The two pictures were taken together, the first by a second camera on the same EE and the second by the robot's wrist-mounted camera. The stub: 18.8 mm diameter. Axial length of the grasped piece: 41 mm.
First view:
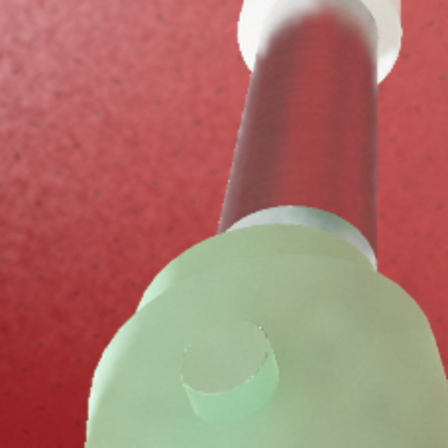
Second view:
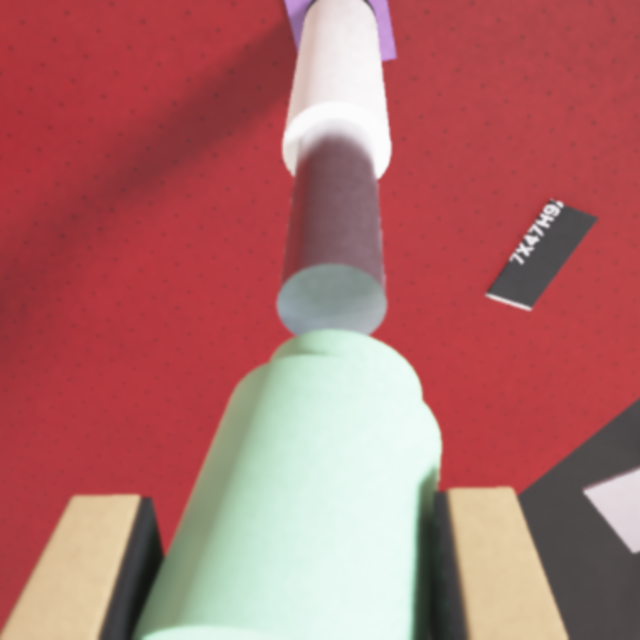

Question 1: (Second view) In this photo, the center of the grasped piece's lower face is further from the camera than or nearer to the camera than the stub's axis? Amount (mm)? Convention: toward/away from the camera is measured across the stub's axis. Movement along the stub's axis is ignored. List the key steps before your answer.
The second view: leading end at (343, 386), stub at (332, 306)
The first view: leading end at (262, 320), stub at (294, 272)
Let g be the gap along the axis, d the offset away from the second view's camera, and s the offset to the right in the second view
s ≈ 2.1 mm
In the second view it looks 12.3 mm out along the axis: 0.69 g + 0.72 d - 0.01 s = 12.3
In the first view it looks 4.8 mm out along the axis: 0.68 g - 0.73 d + 0.07 s = 4.8
Solving: g = 12.4 mm, d = 5.2 mm
So: 5.2 mm further

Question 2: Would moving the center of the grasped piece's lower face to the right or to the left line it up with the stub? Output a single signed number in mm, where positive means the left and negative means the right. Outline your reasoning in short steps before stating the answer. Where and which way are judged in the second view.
Leading end at (343, 386), stub at (332, 306)
Gap along the axis ≈ 12.4 mm
Pushed straight on, it lands at (343, 328)
Its miss has a component of 12.0 px to the right
Scale that way ≈ 5.76 px/mm
Offset = 12.0 / 5.76 = 2.1 mm
So: 2.1

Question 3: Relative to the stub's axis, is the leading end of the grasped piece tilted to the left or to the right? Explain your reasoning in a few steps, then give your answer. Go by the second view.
Leading end at (343, 386)
30 mm back along its center line: (296, 591)
If it were straight, that would be at (341, 595)
The difference has a component of 45.8 px to the left
At about 8.45 px/mm, that's 45.8 / 8.45 = 5.4 mm
Its tail end leans asin(5.4 / 30) = 10° that way, so its leading end points to the right
So: Right
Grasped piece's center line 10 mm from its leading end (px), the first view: (271, 402)
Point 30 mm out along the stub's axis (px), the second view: (327, 470)
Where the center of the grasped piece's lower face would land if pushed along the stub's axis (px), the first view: (274, 235)

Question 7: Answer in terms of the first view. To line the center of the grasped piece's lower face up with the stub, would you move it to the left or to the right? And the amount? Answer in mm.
2.7 mm right

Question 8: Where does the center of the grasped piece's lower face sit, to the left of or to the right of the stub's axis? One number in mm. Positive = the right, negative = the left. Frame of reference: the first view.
-2.7

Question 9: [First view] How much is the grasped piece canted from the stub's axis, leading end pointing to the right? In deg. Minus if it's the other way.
-10

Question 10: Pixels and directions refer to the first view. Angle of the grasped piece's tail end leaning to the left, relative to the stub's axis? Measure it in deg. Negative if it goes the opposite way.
-10

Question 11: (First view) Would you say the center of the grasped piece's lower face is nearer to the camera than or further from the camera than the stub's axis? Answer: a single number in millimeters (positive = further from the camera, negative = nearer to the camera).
-4.9

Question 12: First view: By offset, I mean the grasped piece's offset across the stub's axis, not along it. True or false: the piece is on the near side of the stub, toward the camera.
True
